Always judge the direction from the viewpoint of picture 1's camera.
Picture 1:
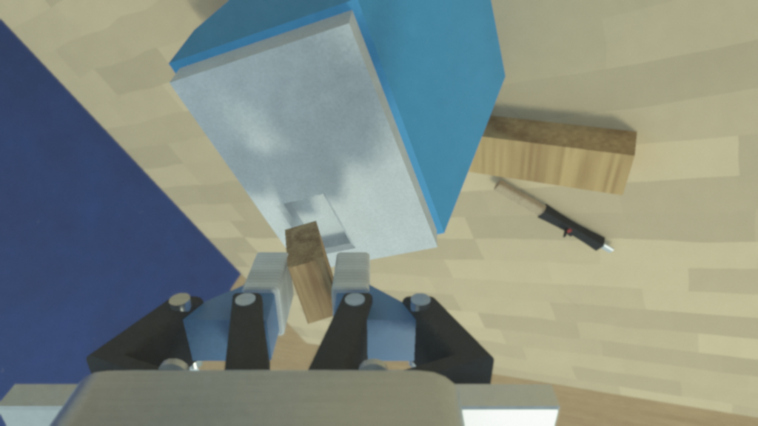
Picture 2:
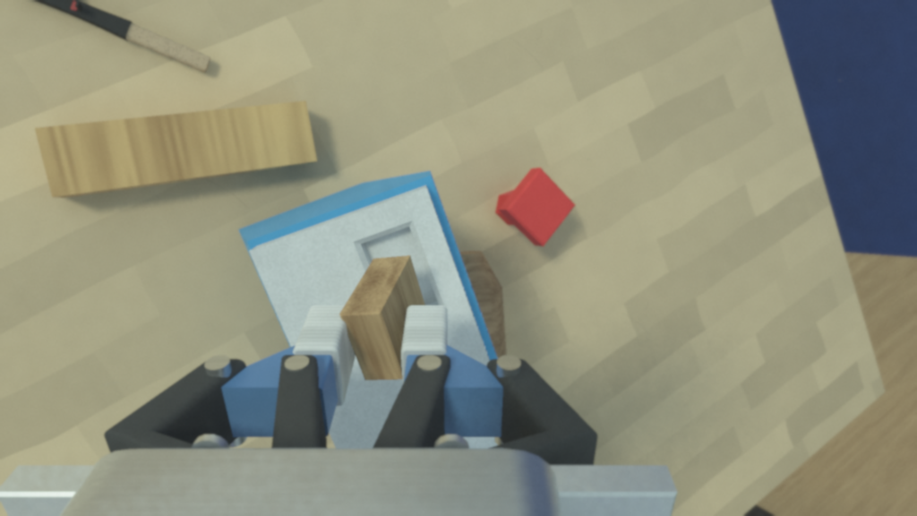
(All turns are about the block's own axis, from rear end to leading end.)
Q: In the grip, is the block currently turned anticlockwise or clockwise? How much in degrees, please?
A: Anticlockwise, 13°
